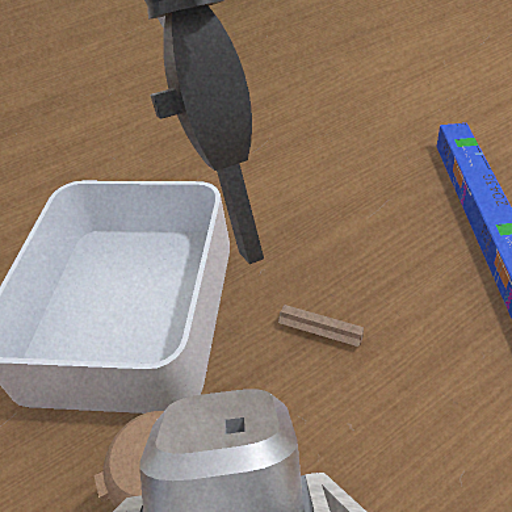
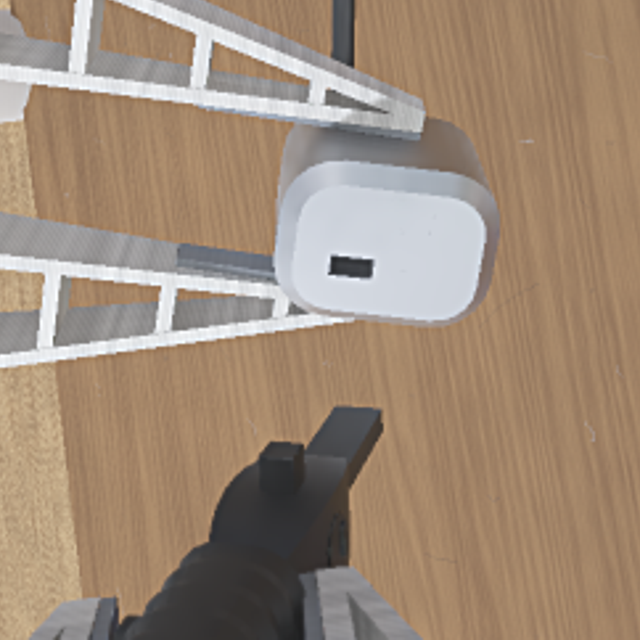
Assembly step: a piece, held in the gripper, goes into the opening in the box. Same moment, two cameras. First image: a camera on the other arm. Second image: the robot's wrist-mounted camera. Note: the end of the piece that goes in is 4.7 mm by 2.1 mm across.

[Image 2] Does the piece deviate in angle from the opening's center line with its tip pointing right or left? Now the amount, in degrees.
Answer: 16.5 deg right
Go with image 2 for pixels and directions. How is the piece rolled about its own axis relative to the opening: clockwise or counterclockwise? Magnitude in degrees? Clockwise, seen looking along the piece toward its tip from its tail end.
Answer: 12.4 deg counterclockwise
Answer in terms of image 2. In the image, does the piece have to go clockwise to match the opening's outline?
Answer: Yes.
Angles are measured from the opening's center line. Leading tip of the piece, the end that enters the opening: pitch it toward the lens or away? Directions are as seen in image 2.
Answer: Toward the lens
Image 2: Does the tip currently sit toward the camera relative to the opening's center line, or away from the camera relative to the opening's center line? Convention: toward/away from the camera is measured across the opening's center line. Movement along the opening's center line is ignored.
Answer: away
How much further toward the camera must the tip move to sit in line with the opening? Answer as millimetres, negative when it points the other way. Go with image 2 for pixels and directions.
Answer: 4.2
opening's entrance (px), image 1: [234, 425]
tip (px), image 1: [251, 256]
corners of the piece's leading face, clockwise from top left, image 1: [239, 253], [253, 248], [264, 259], [249, 265]
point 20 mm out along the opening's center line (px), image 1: [221, 271]
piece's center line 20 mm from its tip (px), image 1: [213, 111]
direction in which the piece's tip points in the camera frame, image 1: [0.22, 0.93, 0.29]
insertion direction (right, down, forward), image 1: [0.09, 0.99, -0.05]
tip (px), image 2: [359, 417]
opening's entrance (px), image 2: [351, 267]
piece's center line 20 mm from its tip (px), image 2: [295, 518]
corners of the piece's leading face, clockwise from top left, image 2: [335, 404], [382, 407], [383, 430], [337, 426]
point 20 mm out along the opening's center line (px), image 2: [360, 369]
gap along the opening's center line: 21.6 mm
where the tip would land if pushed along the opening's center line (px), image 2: [350, 300]
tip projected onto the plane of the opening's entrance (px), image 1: [266, 420]
